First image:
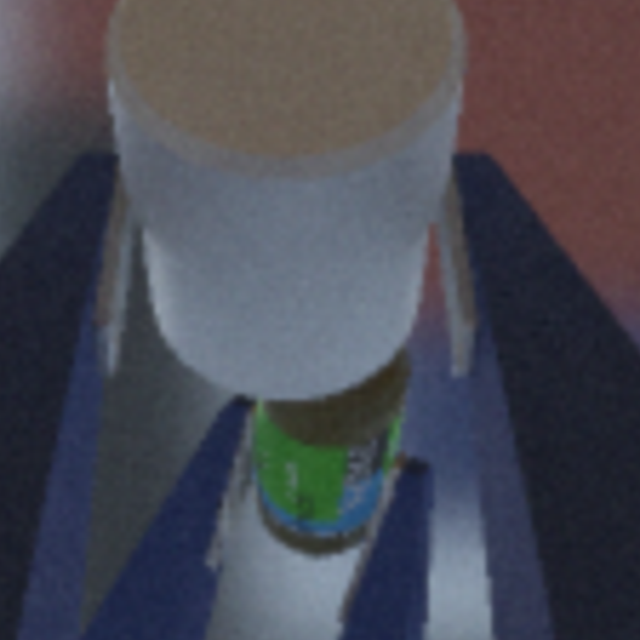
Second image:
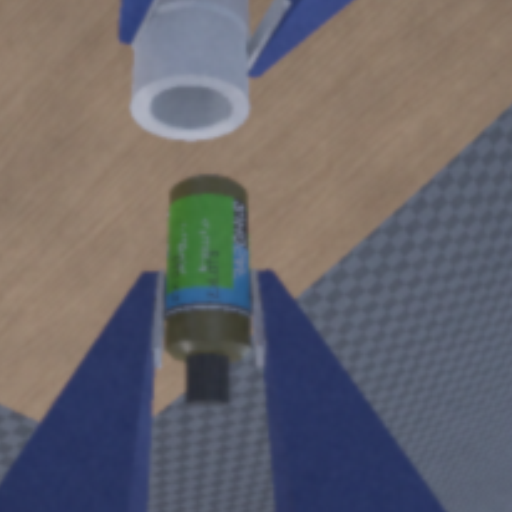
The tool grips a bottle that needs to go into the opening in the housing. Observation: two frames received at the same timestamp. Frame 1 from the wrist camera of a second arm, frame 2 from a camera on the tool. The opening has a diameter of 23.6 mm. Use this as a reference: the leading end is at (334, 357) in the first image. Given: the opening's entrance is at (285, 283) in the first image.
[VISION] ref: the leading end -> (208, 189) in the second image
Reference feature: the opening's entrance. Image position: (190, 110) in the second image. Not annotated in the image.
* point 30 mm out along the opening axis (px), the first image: (285, 397)
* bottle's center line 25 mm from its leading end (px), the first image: (326, 439)
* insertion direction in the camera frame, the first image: [0.00, -0.63, -0.77]
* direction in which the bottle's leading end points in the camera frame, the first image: [0.02, -0.64, -0.77]
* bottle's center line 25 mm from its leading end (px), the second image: (207, 273)
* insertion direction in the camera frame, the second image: [-0.02, -0.94, 0.35]
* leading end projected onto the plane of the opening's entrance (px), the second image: (207, 119)
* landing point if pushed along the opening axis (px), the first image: (339, 265)
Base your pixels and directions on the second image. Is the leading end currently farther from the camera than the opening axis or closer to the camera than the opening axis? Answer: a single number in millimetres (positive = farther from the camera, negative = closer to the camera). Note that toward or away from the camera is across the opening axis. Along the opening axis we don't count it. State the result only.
5.3
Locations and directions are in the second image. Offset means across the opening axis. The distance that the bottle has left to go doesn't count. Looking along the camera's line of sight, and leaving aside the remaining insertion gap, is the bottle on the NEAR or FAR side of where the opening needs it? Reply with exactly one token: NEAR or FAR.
FAR
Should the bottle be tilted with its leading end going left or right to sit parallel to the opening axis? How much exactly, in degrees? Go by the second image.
1.0 degrees left
